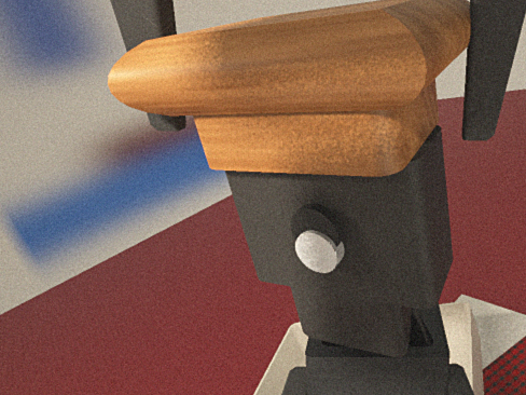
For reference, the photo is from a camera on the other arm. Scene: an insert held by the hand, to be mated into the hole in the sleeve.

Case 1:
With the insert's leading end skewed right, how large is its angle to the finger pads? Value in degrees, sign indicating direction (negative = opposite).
8

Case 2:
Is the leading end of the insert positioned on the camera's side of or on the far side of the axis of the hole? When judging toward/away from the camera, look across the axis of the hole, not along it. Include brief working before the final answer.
Leading end at (364, 322), hole at (377, 322)
Gap along the axis ≈ 3.3 mm
Pushed straight in, it lands at (364, 334)
Its miss has a component of 11.8 px towards the camera
Scale that way ≈ 3.13 px/mm
Offset = 11.8 / 3.13 = 3.8 mm
=> Camera's side

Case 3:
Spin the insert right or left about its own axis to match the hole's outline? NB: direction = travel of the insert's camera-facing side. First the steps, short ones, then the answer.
Across its leading end, its midline runs from (320, 313) to (413, 331)
Matched to the hole, that would run from (314, 327) to (415, 316)
So it's rolled about 22° left
=> Right

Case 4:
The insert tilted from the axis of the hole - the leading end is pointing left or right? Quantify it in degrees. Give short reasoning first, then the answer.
Leading end at (364, 322)
50 mm back along its center line: (318, 95)
If it were straight, that would be at (363, 87)
The difference has a component of 42.9 px left
At about 5.72 px/mm, that's 42.9 / 5.72 = 7.5 mm
Its tail end leans asin(7.5 / 50) = 9° that way, so its leading end points right
=> 9 deg right

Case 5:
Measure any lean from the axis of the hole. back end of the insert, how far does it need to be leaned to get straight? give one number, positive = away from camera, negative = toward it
+5°

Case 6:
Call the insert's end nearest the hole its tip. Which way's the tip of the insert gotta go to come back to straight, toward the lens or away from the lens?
Toward

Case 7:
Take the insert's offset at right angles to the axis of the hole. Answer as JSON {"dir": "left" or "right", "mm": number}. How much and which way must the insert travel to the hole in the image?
{"dir": "right", "mm": 2.9}

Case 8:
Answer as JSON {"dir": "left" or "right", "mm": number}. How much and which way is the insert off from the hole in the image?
{"dir": "left", "mm": 2.9}
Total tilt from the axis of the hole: 10 deg
